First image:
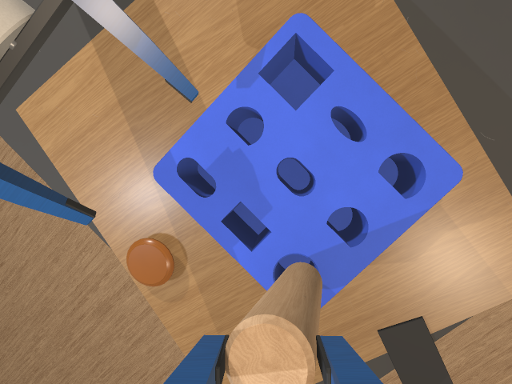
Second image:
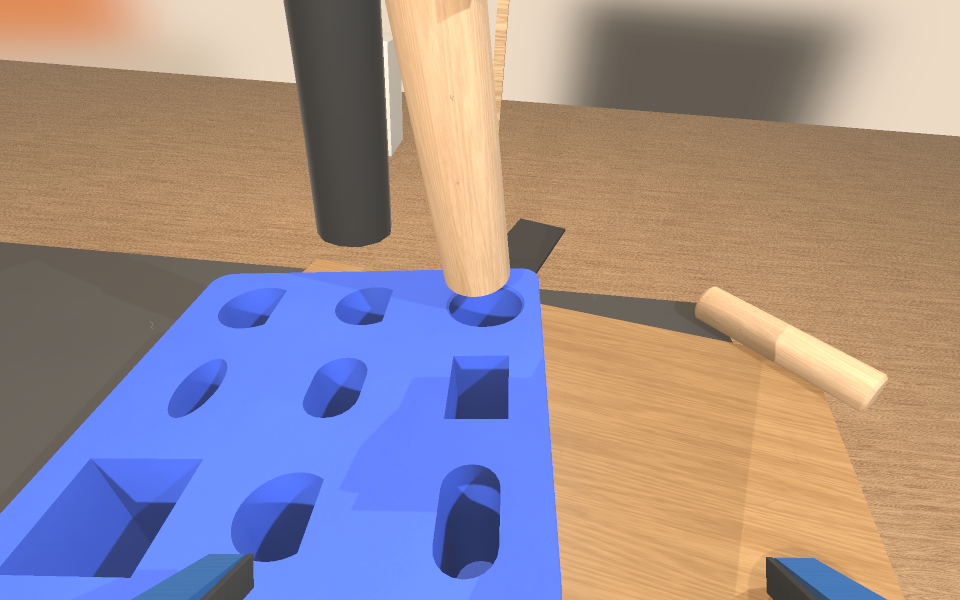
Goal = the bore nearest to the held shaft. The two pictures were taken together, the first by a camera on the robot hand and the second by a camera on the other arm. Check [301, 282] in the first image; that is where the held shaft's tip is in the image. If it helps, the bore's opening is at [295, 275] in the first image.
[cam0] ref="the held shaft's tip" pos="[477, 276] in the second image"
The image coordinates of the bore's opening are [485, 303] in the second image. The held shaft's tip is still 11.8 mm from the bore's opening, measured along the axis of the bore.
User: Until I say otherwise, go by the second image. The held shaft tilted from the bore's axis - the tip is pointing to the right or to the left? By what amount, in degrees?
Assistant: right, 3°

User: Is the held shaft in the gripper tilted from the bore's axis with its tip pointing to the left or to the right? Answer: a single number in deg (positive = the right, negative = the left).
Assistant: +3

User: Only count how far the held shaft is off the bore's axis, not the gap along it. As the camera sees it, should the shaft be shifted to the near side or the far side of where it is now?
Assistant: the near side

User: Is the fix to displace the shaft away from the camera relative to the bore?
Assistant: No

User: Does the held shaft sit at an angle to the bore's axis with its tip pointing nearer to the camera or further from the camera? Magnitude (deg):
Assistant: further, 13°

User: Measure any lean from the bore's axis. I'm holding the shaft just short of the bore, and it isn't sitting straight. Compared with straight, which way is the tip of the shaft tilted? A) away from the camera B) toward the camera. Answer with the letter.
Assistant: A
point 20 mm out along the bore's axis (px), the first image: [296, 287]
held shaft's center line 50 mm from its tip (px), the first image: [293, 302]
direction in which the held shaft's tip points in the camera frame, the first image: [0.22, 0.10, 0.97]
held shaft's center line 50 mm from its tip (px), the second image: [461, 170]
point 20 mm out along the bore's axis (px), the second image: [482, 261]
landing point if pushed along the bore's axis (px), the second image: [479, 300]
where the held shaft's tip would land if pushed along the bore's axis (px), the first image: [301, 275]
